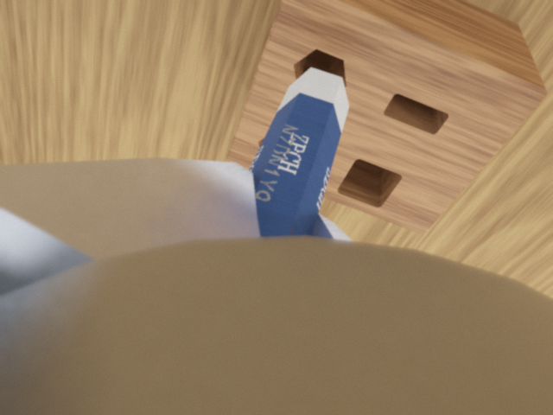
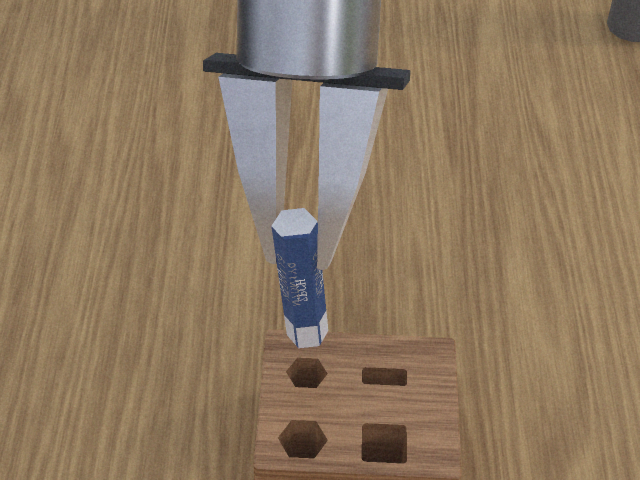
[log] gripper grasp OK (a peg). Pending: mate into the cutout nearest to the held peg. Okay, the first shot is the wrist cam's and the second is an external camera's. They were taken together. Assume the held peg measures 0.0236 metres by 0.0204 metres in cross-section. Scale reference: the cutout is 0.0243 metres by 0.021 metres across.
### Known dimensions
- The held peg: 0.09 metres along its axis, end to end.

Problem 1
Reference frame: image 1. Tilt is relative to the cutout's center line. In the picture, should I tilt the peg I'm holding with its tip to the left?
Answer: Yes
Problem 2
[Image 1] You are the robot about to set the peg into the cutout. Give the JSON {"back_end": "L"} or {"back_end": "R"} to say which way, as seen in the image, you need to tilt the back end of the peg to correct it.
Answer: {"back_end": "R"}
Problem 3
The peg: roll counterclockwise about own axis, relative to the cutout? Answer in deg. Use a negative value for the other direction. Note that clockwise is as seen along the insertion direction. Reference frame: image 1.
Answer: 7
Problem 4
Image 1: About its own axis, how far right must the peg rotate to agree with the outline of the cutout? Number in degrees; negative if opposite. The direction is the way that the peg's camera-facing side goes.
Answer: 7
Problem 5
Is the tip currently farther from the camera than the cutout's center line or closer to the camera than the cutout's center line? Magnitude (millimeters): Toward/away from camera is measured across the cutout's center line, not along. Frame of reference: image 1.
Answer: 7.3 mm closer
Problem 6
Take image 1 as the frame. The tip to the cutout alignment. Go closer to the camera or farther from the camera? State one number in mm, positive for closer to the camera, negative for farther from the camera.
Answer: -7.3
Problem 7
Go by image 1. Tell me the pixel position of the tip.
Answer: [319, 96]
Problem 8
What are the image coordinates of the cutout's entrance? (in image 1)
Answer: [320, 75]
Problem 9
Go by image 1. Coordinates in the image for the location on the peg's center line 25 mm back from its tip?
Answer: [304, 133]
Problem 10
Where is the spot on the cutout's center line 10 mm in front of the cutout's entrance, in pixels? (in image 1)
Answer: [317, 88]
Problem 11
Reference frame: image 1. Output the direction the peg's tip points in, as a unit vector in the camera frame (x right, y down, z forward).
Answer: [0.25, -0.66, 0.71]
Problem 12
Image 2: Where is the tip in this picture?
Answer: [307, 332]
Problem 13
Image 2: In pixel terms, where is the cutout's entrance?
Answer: [306, 372]
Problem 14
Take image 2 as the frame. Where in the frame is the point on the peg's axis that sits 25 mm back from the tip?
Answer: [304, 304]
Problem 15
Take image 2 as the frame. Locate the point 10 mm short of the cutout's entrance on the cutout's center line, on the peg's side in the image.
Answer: [307, 362]
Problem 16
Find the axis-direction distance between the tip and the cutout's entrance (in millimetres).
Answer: 27.8
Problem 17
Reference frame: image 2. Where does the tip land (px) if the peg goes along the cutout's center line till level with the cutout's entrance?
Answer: [306, 362]
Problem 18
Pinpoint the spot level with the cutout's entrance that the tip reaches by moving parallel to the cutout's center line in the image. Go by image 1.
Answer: [326, 60]
